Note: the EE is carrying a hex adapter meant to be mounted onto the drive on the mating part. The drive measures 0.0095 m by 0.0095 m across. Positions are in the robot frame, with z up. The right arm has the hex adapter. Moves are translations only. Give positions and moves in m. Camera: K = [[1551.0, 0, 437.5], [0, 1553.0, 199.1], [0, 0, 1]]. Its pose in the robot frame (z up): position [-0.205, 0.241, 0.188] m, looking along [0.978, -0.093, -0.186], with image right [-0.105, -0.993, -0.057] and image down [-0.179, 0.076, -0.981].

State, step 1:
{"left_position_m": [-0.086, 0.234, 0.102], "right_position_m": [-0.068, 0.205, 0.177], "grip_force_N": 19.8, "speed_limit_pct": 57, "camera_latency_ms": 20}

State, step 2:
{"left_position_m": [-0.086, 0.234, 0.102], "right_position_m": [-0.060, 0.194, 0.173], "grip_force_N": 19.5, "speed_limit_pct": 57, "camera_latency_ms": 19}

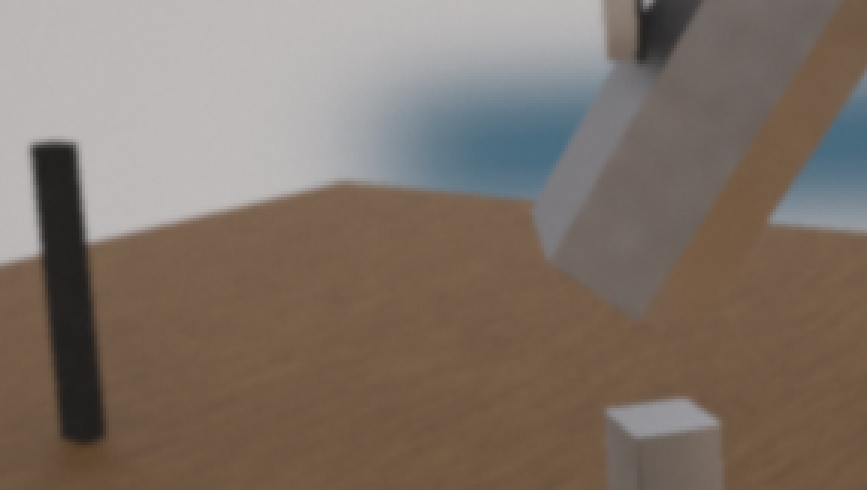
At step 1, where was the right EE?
[-0.068, 0.205, 0.177]

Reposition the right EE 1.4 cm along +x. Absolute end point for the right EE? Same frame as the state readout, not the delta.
[-0.046, 0.194, 0.173]
